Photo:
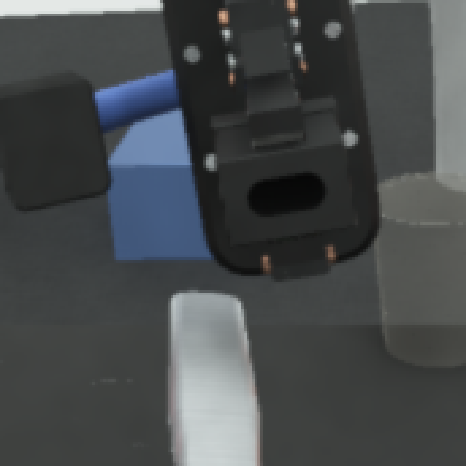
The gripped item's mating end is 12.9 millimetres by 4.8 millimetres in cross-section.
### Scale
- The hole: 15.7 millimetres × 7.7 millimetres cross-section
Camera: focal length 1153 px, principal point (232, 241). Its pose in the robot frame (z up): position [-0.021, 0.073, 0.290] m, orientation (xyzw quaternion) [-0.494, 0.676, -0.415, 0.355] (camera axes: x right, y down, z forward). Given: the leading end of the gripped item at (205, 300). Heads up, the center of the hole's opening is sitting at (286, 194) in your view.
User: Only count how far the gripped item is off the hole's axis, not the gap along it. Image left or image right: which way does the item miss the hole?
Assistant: Image left
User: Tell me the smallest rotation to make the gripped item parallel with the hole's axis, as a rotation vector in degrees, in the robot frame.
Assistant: [0, 0, -3]
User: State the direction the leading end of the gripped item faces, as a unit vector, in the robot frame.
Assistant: [0.97, -0.20, -0.15]
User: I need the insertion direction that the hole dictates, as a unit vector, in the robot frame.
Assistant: [0.96, -0.25, -0.15]
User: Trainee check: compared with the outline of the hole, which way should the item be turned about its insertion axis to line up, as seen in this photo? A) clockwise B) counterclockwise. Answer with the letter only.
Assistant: B
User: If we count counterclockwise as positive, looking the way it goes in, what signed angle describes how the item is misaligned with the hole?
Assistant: -15°
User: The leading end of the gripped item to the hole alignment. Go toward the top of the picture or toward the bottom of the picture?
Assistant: up
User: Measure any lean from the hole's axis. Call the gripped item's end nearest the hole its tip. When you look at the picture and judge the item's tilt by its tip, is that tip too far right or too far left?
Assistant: The tip is too far left.
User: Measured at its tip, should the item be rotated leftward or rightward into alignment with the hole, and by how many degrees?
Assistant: Rightward, 3°
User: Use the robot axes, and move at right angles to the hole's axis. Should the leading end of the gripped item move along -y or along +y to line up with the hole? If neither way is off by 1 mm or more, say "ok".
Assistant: -y
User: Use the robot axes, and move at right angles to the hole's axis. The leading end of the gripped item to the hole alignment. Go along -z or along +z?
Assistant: +z
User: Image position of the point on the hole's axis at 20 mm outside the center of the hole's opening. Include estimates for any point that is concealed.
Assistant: (290, 219)
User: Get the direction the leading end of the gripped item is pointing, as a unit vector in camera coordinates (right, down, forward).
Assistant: [-0.05, -0.26, 0.97]
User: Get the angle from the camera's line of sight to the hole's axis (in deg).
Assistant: 13°
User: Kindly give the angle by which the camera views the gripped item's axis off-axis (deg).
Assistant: 18°
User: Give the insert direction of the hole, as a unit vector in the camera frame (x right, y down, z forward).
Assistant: [0.01, -0.26, 0.96]
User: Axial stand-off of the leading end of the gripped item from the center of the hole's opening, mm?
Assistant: Unclear from nearly end-on: probably 14 to 38 mm. A look from the side would help.
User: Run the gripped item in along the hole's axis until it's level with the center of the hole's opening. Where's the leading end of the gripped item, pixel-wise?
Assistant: (208, 266)
